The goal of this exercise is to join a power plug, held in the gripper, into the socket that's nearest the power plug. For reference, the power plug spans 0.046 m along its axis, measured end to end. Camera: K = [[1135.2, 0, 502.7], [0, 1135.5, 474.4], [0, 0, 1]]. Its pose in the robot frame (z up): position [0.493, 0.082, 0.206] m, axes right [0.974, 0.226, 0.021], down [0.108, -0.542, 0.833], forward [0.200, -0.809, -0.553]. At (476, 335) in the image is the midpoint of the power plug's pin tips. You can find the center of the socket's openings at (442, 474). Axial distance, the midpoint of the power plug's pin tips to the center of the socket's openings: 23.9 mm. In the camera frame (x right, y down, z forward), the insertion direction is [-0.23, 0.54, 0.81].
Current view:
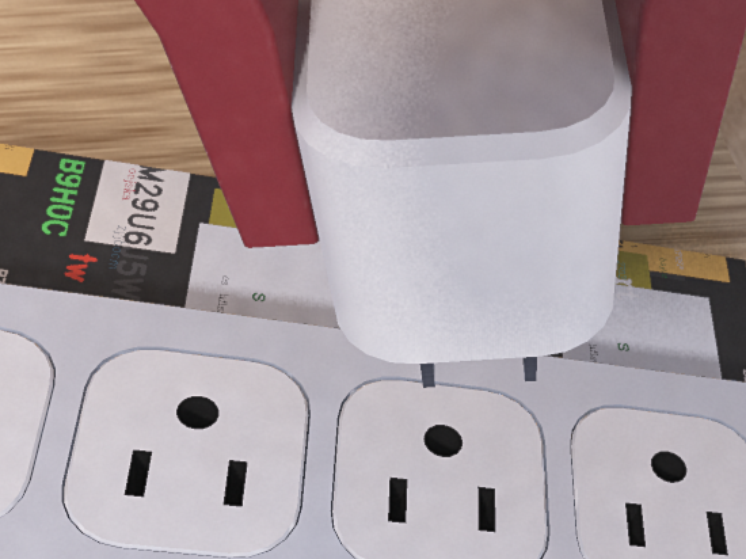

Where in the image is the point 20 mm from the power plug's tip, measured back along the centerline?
(469, 221)

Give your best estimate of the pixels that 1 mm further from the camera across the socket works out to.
5.7

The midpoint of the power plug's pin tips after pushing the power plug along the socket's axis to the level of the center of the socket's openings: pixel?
(443, 440)

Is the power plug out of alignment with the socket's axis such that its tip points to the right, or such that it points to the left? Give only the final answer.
right

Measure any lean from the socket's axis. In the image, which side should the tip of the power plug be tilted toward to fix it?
Left

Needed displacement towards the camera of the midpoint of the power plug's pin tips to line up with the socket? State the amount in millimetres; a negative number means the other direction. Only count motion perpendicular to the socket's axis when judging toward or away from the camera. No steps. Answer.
5.7

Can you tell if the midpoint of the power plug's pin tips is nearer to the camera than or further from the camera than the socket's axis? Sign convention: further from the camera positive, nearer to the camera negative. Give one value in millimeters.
5.7

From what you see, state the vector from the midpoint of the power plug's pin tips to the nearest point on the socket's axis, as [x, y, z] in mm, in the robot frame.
[0.0, 0.0, 5.9]

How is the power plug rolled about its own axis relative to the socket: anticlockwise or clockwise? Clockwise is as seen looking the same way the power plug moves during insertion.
anticlockwise

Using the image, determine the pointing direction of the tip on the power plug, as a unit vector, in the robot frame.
[0.25, -0.97, 0.00]

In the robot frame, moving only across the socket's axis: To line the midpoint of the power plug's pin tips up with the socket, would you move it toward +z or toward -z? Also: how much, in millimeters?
+z, 5.9 mm

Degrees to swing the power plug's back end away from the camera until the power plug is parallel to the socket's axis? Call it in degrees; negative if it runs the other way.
4

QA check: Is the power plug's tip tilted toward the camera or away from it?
The tip is tilted 4° away from the camera.

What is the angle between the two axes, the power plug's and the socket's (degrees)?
14°
